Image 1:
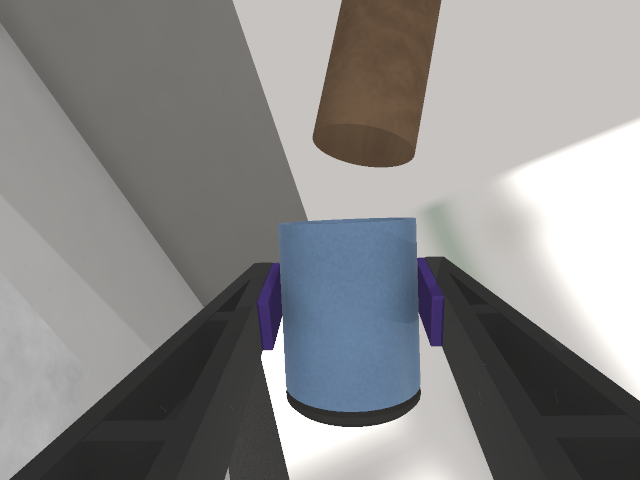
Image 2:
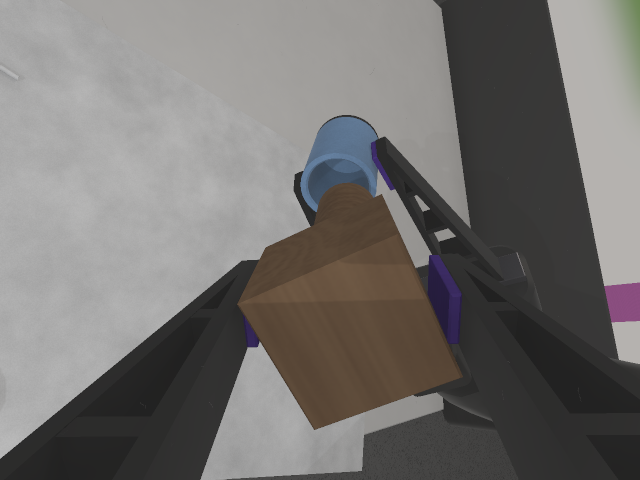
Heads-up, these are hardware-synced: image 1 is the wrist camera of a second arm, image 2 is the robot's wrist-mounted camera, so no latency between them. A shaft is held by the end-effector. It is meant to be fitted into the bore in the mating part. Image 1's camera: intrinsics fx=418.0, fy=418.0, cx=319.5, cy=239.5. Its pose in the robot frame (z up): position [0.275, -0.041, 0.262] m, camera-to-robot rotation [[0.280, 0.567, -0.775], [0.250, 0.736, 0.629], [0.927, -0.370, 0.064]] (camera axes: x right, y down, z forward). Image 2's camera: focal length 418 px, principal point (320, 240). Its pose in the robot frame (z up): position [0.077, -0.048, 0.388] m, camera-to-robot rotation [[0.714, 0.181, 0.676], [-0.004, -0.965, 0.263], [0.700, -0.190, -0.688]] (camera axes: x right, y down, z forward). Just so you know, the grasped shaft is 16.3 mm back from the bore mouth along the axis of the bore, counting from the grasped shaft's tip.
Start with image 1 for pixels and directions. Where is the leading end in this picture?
(362, 147)

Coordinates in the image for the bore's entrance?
(346, 220)

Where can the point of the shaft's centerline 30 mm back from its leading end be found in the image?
(385, 29)

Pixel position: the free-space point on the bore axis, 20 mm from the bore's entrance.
(342, 134)

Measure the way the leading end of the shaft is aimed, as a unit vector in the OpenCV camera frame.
[-0.20, 0.97, -0.16]

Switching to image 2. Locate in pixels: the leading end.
(347, 212)

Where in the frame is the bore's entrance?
(338, 188)

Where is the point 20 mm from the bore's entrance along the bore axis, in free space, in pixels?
(332, 214)

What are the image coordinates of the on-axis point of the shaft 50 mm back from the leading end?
(348, 259)

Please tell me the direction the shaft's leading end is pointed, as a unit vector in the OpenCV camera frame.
[0.05, -0.33, 0.94]

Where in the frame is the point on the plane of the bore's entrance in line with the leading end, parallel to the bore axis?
(350, 190)

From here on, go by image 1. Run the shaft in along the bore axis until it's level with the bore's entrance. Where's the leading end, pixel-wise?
(365, 220)

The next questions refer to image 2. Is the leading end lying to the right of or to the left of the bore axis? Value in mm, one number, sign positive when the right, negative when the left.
5.4

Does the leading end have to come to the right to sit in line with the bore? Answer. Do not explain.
no

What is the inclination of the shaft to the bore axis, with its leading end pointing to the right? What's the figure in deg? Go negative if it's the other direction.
-3

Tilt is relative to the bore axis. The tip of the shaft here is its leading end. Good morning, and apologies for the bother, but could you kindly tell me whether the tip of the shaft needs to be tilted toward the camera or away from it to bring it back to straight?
Toward

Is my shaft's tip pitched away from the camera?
Yes.

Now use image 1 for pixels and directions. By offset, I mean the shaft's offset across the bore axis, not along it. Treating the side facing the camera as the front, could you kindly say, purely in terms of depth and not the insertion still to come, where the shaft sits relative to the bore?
In front of it

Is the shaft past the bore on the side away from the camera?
No
